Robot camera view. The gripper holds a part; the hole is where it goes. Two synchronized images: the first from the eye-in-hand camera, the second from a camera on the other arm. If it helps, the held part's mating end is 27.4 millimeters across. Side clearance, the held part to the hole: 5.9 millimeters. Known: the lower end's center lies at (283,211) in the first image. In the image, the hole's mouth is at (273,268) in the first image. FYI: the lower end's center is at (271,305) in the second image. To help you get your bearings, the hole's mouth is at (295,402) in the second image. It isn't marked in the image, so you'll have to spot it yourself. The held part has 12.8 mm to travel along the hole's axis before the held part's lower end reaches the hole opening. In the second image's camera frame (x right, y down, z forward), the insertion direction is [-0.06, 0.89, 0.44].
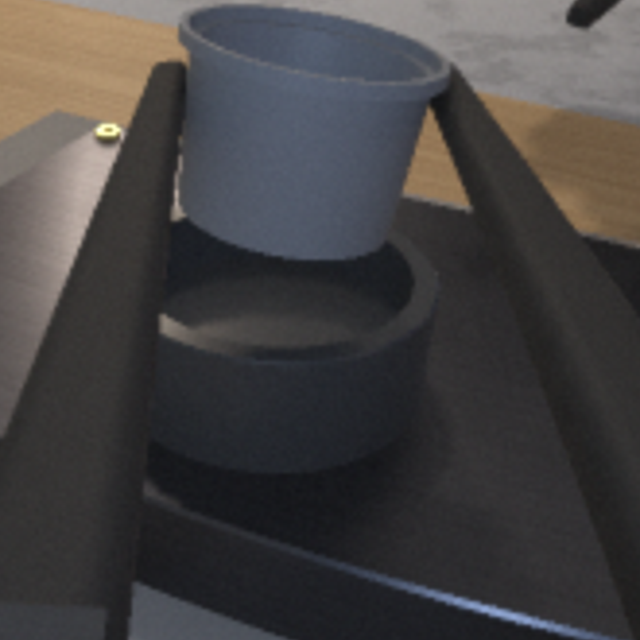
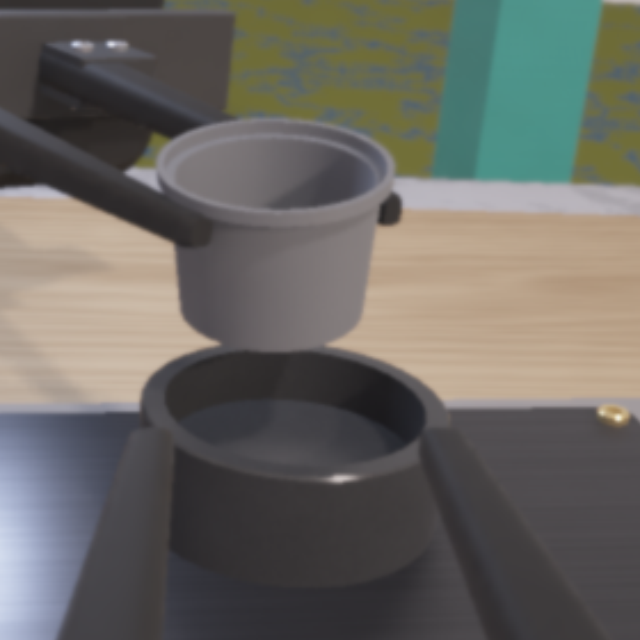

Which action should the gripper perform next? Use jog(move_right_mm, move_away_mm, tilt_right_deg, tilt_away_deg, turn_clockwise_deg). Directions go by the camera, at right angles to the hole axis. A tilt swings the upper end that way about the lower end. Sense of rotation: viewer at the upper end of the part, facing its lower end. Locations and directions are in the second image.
jog(4.9, -5.9, 3, 7, 0)
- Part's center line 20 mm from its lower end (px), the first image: (312,62)
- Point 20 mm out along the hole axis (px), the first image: (283,136)
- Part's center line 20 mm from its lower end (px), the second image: (274,181)
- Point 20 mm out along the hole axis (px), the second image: (307,277)
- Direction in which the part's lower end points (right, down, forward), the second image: [0.00, 0.84, 0.54]
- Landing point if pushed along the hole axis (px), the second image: (264,382)
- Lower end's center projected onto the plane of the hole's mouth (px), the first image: (277,297)

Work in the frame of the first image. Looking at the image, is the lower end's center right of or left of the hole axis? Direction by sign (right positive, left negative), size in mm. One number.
0.8

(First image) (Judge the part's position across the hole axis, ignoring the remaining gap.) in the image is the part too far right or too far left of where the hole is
too far right
